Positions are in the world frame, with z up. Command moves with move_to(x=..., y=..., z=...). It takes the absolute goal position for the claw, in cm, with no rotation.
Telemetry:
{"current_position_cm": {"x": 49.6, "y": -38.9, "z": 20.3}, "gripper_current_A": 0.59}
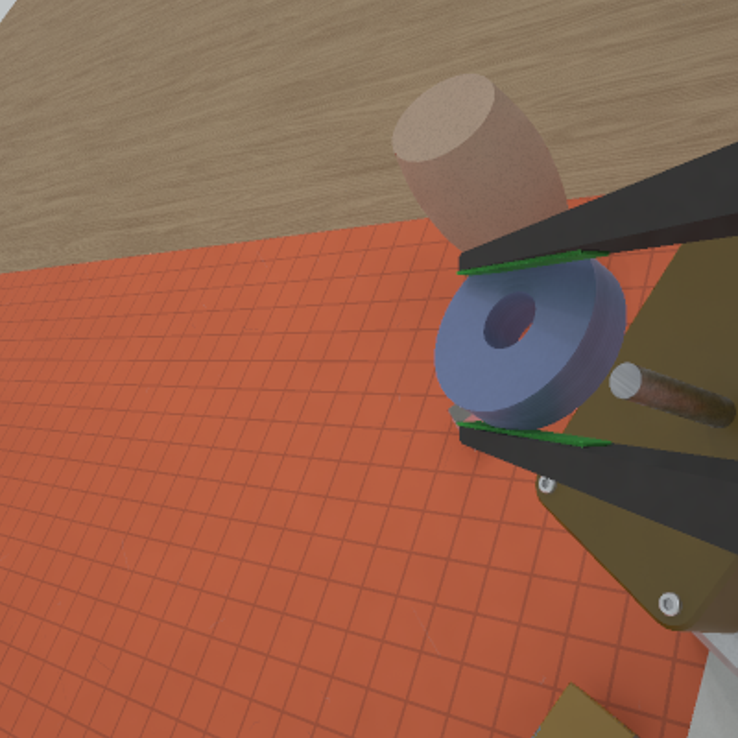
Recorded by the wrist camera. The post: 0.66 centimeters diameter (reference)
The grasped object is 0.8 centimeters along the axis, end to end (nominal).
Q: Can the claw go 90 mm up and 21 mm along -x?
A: move_to(x=47.5, y=-38.9, z=29.3)
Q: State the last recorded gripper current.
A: 0.59 A
